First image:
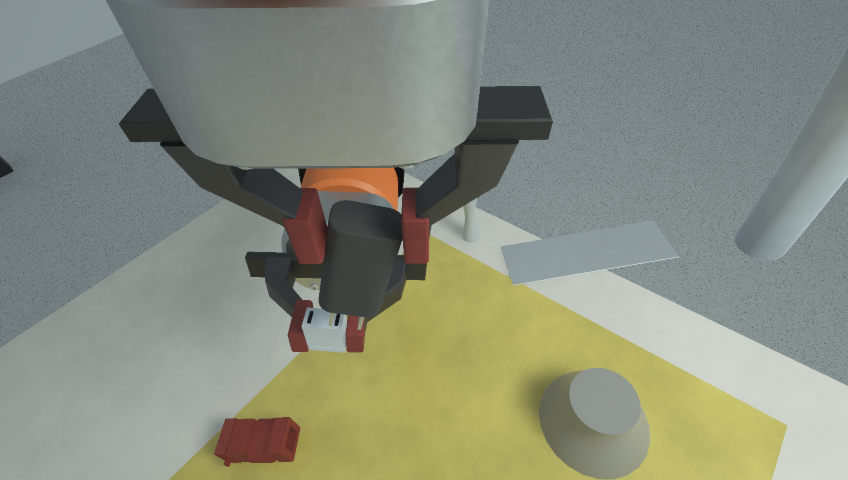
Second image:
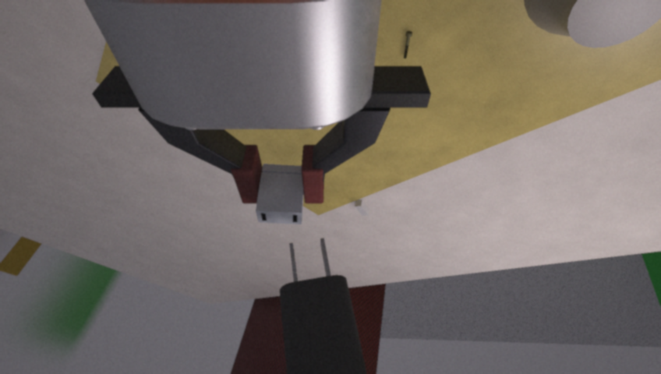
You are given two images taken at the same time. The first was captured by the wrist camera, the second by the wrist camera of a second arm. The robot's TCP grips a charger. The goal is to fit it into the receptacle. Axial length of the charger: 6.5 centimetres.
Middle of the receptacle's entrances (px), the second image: [279, 217]
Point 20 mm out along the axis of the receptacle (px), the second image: [274, 265]
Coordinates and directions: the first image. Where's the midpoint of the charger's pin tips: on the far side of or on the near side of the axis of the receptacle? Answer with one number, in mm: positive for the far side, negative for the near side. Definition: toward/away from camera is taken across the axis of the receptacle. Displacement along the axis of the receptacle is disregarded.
-9.6
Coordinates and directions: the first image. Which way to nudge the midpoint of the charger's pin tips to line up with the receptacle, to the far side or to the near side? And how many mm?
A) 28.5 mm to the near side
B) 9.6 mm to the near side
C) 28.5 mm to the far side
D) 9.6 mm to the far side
D
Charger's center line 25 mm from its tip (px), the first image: [352, 289]
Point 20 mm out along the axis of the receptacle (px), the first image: [318, 294]
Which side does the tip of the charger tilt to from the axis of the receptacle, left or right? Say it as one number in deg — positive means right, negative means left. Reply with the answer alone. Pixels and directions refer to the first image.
-11.2
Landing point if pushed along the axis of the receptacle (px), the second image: [307, 225]
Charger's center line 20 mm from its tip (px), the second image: [314, 291]
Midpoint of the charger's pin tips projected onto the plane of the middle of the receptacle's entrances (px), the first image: [346, 331]
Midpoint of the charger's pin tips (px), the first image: [345, 322]
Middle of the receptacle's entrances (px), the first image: [323, 318]
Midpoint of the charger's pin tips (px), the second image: [306, 243]
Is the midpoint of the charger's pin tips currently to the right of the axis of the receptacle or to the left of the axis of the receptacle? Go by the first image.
Right
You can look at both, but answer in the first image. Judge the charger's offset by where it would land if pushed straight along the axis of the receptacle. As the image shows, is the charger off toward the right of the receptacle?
Yes
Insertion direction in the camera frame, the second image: [0.01, -0.84, 0.55]
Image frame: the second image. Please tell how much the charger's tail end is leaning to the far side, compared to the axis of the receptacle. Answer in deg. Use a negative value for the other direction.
-3.9
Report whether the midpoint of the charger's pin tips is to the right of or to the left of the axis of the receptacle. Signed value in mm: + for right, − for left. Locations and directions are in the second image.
12.1
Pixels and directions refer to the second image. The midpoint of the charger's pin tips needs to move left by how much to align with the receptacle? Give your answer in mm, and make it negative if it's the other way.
12.1
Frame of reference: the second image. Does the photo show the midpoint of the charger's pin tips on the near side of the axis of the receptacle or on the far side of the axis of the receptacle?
Far side
